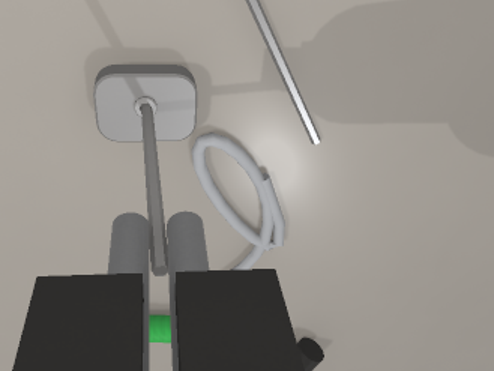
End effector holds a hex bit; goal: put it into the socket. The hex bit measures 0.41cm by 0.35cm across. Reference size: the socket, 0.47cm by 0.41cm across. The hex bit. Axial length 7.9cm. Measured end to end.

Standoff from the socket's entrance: 0 mm
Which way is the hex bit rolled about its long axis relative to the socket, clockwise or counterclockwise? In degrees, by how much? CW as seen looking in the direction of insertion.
Hard to tell from this view: somewhere between 17 deg clockwise and 16 deg counterclockwise. A closer look or another angle would help.
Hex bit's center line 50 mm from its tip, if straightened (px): x=149, y=194
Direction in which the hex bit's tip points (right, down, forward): [-0.13, -0.60, 0.79]
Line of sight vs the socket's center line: 26 deg
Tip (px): x=147, y=110
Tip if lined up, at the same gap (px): x=145, y=108
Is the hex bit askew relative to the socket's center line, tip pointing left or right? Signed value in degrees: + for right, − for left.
-1
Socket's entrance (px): x=145, y=108
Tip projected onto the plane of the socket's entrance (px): x=147, y=110
